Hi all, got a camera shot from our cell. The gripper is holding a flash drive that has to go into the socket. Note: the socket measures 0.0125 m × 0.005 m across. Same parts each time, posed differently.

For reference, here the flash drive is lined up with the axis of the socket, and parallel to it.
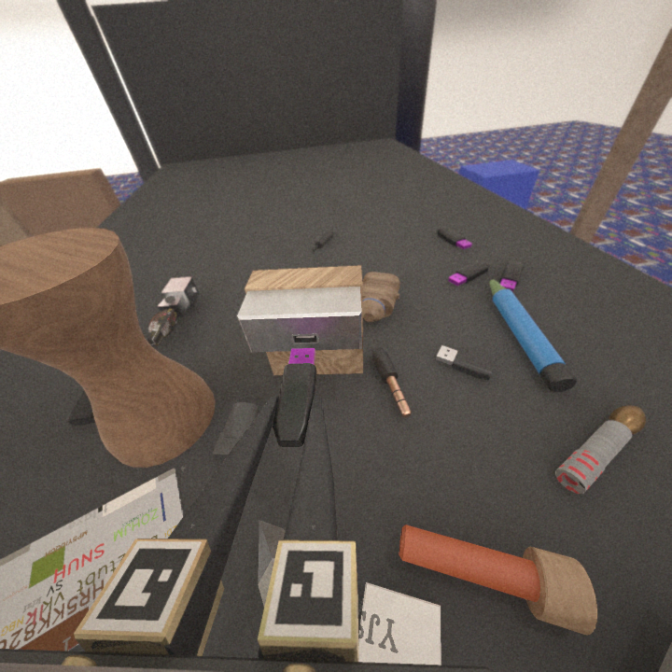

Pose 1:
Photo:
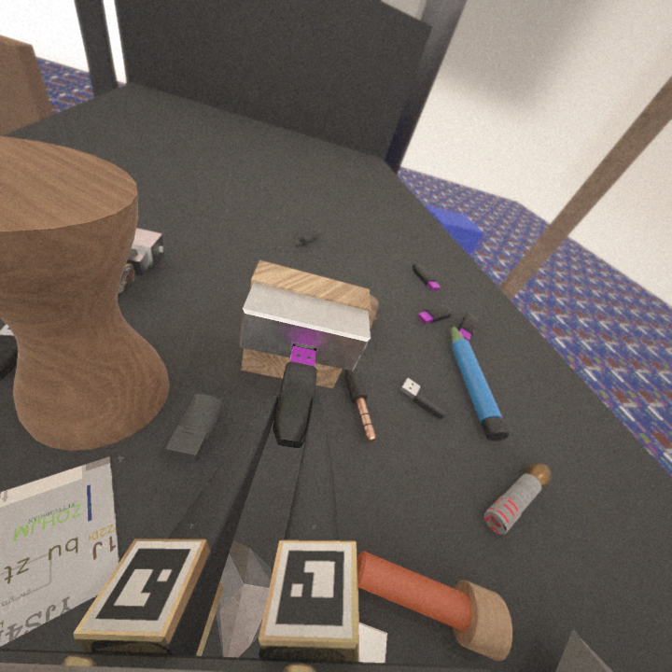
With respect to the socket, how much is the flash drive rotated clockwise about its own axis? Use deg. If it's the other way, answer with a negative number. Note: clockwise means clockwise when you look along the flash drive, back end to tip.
0
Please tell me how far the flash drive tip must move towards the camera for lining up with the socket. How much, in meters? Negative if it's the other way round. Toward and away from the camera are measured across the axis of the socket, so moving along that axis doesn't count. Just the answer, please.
-0.0001
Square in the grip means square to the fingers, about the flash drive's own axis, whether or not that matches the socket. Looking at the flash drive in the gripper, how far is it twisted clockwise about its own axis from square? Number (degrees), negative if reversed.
20
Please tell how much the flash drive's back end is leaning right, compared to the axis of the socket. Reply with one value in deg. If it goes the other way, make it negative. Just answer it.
0
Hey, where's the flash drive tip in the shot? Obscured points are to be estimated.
(303, 350)
